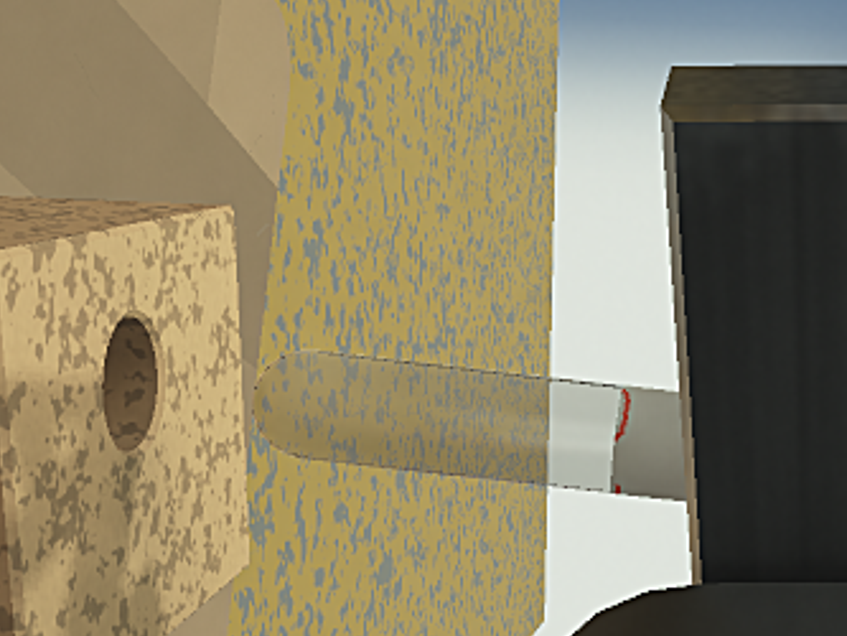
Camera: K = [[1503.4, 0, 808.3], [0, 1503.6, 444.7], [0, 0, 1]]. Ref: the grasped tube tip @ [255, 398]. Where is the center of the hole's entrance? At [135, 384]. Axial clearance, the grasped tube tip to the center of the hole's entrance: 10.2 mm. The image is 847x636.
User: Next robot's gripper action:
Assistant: Tilt the grasped tube's rear end 4° up in the image and 3° toward the camera, pivoting on its tip. Move the grasped tube 1 mm up in the image and 1 mm away from the camera. Then push it straight in.
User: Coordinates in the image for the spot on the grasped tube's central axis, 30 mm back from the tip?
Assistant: [628, 440]
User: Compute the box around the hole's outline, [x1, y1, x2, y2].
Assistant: [105, 316, 163, 451]
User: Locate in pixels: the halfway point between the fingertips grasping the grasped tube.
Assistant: [828, 421]
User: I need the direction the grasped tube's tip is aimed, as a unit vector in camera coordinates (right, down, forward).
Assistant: [-0.99, -0.11, -0.07]
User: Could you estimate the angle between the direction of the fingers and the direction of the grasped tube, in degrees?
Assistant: 90°
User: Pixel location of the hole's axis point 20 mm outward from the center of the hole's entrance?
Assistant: [383, 393]
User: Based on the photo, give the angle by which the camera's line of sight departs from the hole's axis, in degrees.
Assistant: 67°
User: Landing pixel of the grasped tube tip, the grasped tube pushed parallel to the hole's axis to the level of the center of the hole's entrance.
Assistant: [127, 393]
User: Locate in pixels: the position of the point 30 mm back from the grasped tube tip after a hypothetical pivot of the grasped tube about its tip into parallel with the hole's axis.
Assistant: [629, 412]
